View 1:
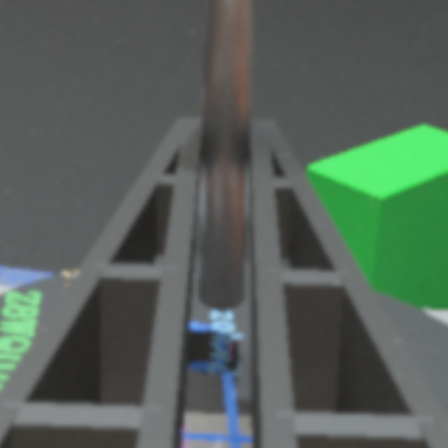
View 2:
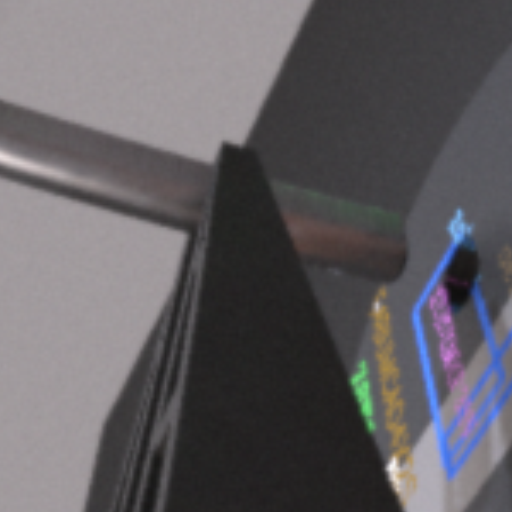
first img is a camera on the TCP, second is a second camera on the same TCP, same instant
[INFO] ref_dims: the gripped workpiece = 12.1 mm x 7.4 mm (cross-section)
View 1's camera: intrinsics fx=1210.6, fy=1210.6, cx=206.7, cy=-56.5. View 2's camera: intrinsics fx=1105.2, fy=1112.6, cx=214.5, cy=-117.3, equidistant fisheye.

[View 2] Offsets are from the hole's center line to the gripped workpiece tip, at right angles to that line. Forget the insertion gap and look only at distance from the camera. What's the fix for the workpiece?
Move it away from the camera.
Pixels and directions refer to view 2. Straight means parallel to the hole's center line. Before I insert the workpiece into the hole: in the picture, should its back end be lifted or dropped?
Lifted
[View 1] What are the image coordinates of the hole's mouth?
(210, 349)
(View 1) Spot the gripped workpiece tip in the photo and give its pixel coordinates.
(221, 292)
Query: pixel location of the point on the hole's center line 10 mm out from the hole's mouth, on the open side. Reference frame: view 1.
(215, 292)
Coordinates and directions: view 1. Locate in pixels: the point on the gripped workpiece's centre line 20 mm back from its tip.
(224, 177)
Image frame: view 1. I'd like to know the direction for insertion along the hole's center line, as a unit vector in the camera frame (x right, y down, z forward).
[-0.08, 0.98, 0.20]
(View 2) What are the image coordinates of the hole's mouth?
(459, 273)
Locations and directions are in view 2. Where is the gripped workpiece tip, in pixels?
(397, 250)
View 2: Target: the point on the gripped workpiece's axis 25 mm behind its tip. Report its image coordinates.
(227, 205)
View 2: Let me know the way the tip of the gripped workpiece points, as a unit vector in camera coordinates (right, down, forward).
[0.95, 0.30, 0.09]
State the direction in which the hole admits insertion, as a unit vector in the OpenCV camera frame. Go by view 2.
[0.92, 0.38, 0.04]
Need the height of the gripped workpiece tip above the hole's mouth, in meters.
0.010 m
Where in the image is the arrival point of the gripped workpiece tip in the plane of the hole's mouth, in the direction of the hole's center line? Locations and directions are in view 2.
(462, 272)
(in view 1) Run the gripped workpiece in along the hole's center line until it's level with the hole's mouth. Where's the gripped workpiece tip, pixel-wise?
(215, 352)
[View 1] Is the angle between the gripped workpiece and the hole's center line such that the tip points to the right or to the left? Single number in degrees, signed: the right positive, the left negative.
3
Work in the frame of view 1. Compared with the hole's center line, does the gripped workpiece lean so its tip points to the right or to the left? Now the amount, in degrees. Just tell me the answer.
Right, 3°
